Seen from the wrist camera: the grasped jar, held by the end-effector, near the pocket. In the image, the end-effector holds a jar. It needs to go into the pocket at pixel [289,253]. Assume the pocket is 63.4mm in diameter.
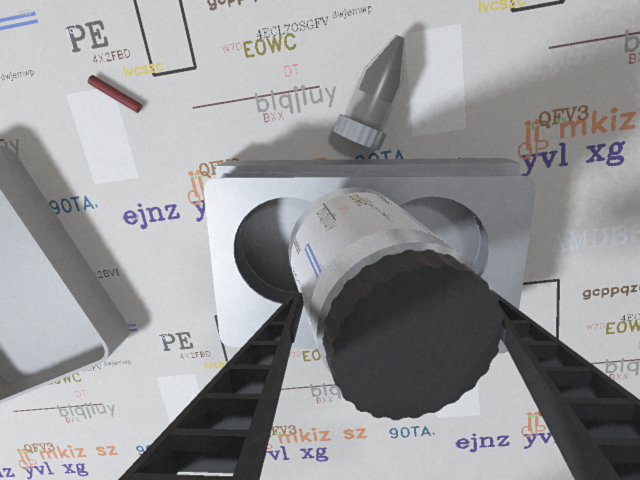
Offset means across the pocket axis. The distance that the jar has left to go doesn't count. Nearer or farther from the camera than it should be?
nearer

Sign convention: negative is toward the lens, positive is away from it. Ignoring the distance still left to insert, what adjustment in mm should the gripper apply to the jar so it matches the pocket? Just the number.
17

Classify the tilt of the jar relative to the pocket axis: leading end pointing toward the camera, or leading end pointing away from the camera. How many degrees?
toward, 0.2 degrees

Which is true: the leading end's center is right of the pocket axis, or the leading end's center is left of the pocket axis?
right

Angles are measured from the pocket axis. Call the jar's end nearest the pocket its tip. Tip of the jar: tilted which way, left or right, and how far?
16.5° to the left

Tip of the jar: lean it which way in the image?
Right

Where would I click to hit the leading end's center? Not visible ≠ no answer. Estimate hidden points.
[348, 246]

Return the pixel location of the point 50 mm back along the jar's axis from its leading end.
[382, 294]

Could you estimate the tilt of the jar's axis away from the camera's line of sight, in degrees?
27.6 degrees

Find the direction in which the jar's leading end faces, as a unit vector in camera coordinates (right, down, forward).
[-0.20, -0.37, 0.91]

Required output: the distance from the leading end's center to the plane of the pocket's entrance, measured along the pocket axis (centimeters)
1.6 cm

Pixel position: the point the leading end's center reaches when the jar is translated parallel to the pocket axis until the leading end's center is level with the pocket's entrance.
[349, 236]

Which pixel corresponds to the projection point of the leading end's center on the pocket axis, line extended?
[285, 263]
